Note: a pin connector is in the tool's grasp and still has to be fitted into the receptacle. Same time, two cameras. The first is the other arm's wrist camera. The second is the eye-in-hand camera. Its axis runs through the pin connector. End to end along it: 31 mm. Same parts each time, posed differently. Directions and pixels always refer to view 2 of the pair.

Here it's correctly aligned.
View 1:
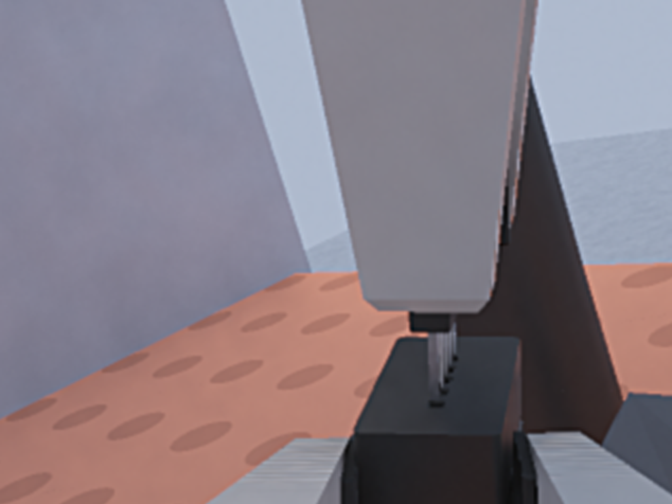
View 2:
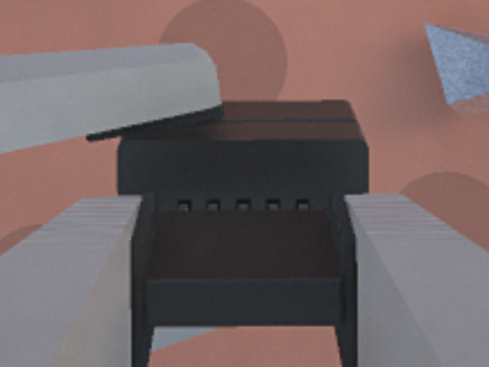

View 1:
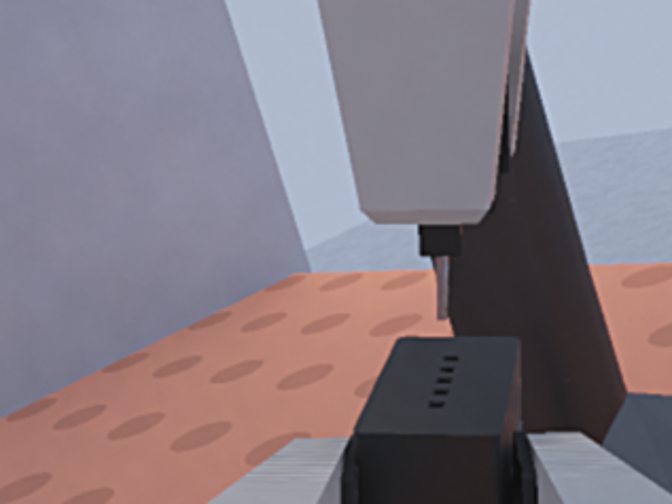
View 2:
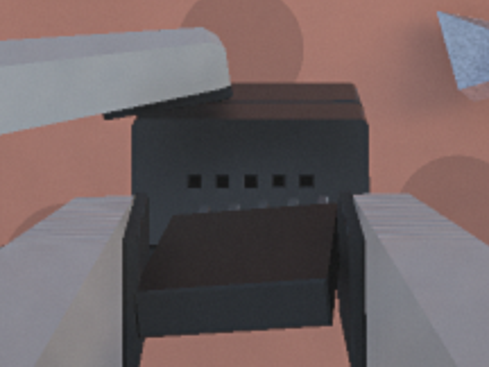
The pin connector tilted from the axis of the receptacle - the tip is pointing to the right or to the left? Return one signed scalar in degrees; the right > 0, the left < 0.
+5
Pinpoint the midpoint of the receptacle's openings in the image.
(250, 181)
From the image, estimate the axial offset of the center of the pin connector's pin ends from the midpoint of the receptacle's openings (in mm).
9.7

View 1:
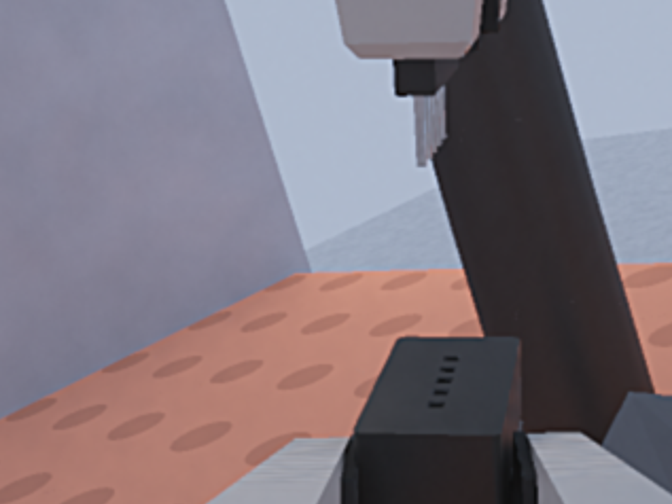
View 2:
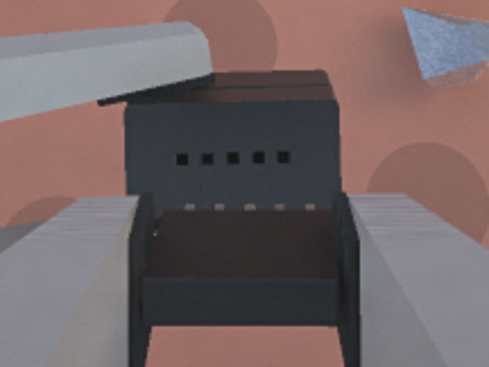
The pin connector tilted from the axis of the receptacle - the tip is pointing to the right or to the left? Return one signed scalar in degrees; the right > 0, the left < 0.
+2
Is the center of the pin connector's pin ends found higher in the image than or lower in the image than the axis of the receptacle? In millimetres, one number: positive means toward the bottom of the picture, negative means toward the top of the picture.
-0.8
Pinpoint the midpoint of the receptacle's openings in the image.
(232, 158)
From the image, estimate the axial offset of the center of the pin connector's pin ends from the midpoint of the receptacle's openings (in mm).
26.3

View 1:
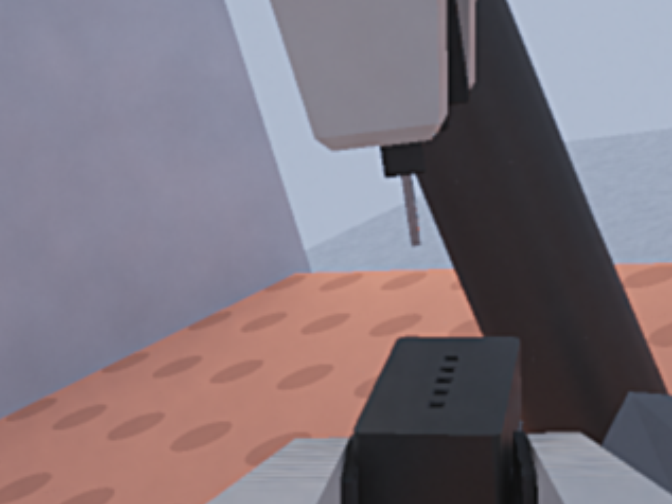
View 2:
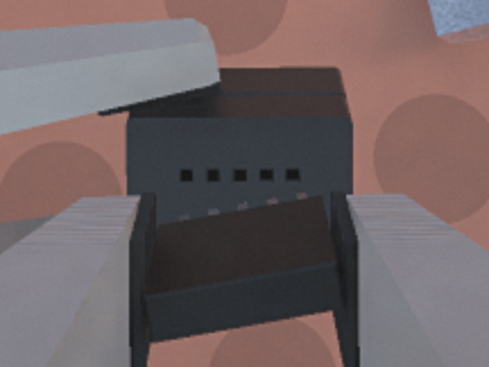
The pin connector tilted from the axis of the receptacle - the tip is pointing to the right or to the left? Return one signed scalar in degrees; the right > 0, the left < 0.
0
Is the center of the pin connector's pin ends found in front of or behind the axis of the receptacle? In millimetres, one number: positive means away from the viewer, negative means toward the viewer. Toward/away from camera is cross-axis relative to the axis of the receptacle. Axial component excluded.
-2.8
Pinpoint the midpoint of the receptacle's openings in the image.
(239, 175)
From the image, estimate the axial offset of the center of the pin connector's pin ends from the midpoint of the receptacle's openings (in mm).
17.5
